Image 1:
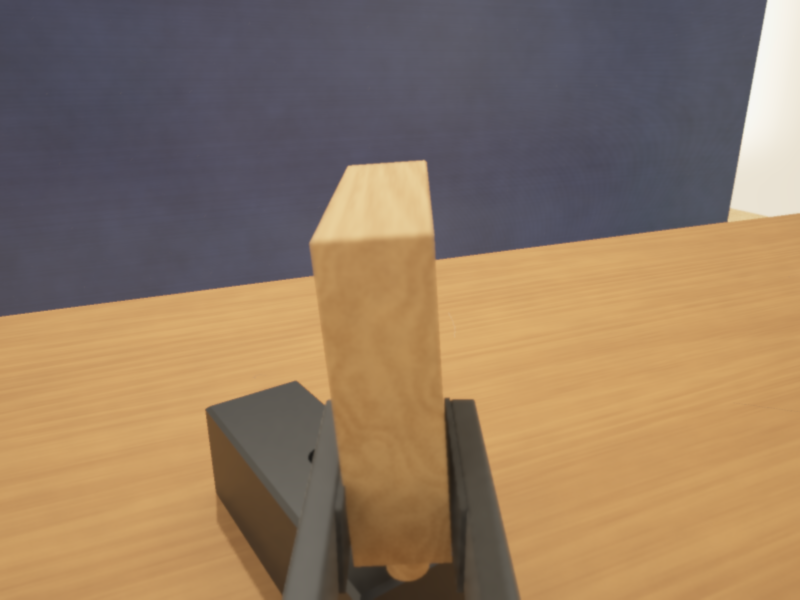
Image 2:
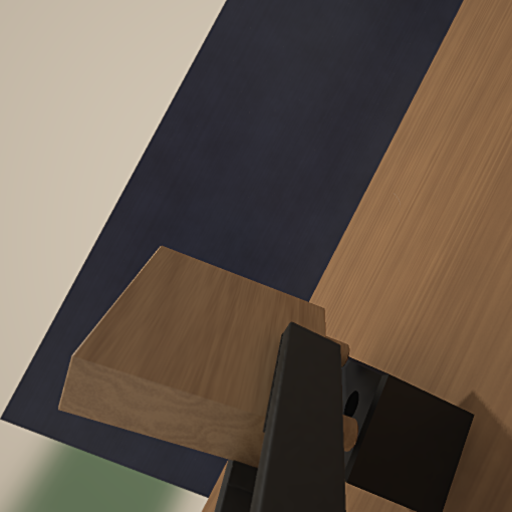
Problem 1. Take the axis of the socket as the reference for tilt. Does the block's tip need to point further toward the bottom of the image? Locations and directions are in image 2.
Yes
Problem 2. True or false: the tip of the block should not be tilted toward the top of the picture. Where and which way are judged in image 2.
True
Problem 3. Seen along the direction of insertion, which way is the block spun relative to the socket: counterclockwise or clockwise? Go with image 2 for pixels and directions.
It's spun clockwise.
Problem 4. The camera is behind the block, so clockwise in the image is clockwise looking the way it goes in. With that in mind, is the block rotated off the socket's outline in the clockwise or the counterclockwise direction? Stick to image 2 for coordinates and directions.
It's rotated off in the clockwise direction.
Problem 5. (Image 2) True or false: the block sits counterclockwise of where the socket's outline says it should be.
False.
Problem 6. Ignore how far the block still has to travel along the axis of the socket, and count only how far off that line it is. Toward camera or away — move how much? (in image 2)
17.7 mm away from the camera.
